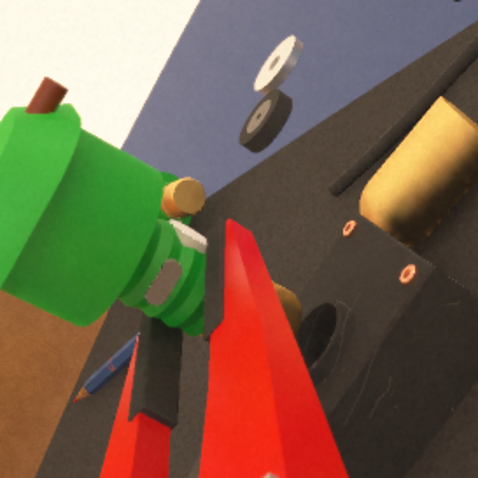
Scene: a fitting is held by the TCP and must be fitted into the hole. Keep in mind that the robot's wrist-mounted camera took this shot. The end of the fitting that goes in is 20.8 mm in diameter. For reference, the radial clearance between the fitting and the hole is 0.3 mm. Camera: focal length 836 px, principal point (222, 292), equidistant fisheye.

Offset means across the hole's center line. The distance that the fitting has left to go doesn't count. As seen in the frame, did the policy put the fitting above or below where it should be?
Below

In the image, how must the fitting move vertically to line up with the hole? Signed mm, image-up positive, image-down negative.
+3 mm

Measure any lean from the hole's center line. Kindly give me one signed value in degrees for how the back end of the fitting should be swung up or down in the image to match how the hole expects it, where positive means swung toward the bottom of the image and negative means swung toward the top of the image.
-3°

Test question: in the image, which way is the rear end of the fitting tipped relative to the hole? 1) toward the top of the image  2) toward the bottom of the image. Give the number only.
2

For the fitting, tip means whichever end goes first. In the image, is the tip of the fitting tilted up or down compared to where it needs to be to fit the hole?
up

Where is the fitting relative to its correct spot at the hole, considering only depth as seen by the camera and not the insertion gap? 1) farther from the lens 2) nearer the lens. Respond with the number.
2

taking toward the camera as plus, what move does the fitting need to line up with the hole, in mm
-4 mm

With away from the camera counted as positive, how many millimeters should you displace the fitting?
4 mm

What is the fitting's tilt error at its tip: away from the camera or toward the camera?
The tip is off by 6° away from the camera.
